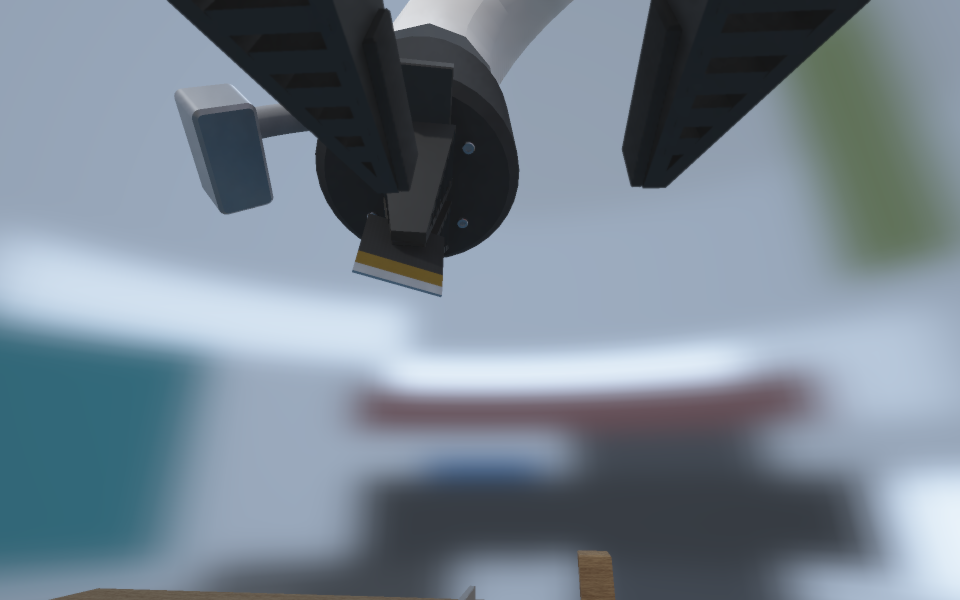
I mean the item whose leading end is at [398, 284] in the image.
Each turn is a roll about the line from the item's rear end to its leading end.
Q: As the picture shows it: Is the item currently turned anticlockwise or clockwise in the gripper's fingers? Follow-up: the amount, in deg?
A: Clockwise, 17°
